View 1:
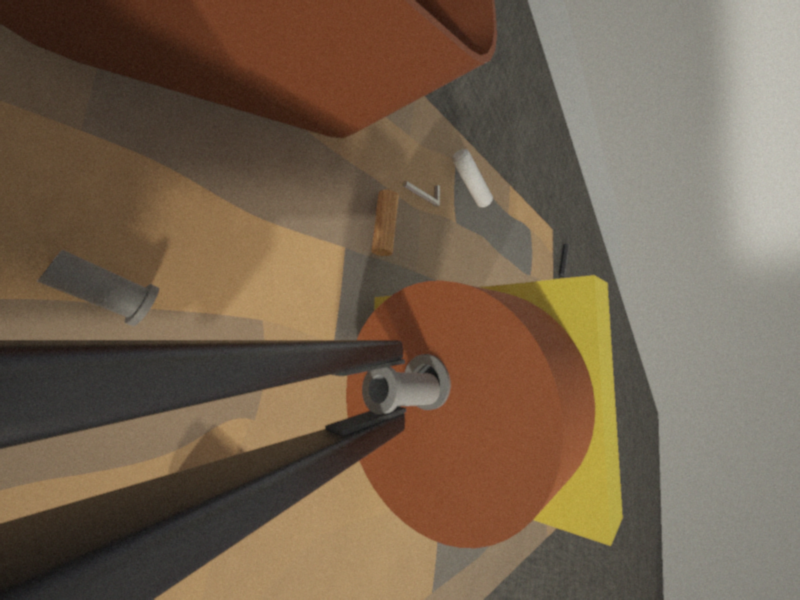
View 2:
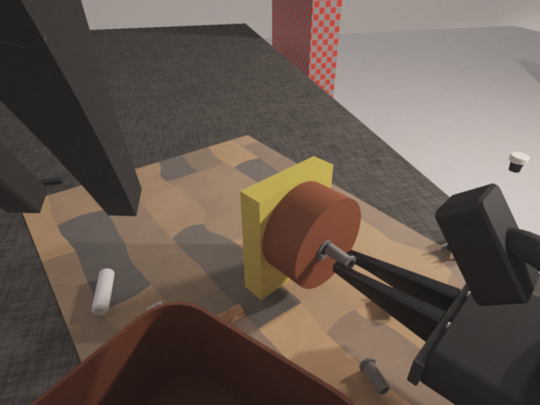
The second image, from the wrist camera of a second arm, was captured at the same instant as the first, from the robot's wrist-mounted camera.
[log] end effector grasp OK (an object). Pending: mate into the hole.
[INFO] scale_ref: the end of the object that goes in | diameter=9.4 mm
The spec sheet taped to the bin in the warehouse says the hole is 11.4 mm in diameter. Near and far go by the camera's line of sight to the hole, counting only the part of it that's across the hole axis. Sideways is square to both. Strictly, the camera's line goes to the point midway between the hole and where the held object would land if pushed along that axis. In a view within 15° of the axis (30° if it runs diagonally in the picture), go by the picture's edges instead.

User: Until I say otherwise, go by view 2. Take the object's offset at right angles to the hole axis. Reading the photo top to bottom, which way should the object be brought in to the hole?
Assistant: Toward the bottom
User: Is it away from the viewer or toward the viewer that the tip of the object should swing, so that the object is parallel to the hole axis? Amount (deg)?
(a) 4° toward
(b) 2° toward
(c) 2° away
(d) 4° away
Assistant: a
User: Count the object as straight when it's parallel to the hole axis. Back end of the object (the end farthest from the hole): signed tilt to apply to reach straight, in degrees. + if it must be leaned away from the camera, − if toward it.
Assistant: 4°
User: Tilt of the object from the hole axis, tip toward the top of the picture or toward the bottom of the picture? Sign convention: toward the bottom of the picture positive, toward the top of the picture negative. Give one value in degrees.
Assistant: -4
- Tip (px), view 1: [427, 388]
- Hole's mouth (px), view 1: [425, 381]
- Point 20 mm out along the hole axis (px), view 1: [382, 388]
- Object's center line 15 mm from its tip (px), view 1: [396, 389]
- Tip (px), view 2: [329, 248]
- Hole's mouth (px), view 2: [325, 250]
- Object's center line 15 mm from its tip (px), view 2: [343, 259]
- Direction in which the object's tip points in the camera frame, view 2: [-0.60, -0.44, 0.66]
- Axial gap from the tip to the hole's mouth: 2.1 mm
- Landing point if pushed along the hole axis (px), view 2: [327, 247]
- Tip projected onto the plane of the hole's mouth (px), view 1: [431, 388]
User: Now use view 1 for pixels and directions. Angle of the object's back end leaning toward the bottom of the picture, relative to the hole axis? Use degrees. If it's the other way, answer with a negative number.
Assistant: -6
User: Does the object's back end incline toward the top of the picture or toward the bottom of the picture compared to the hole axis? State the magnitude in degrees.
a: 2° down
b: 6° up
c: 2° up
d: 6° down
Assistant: b
